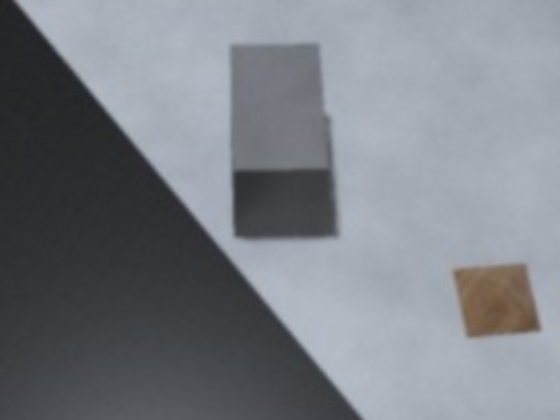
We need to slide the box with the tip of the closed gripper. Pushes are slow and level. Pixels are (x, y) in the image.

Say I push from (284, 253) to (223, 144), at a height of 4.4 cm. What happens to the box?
It slides, and turns clockwise by about 25° (seen from above).
